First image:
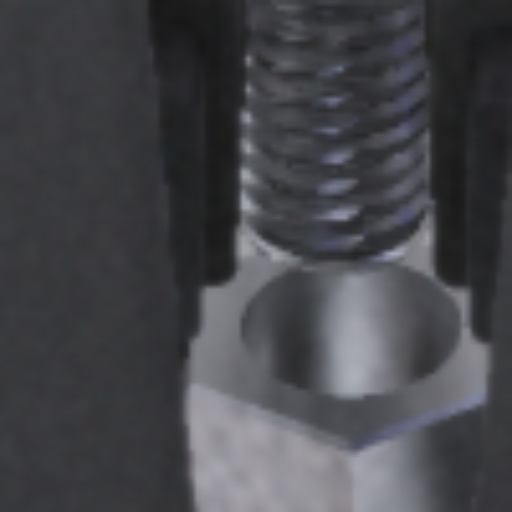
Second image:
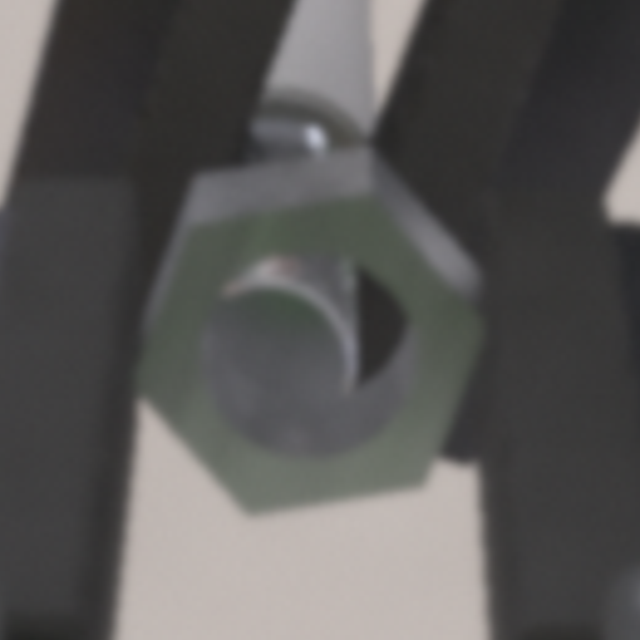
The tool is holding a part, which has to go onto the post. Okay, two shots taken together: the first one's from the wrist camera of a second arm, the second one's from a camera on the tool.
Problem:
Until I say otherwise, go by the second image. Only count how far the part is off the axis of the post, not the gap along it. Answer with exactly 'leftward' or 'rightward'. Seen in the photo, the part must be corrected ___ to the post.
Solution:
leftward
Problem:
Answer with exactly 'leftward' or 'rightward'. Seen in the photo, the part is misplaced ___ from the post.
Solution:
rightward
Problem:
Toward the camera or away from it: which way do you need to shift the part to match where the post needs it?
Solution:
Away
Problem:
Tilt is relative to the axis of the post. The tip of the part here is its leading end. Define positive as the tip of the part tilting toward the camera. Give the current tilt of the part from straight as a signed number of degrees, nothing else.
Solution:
2.5
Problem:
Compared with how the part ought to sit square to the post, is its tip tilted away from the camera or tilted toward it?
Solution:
Toward it
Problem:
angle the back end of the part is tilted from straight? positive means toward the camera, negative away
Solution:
-2.5°
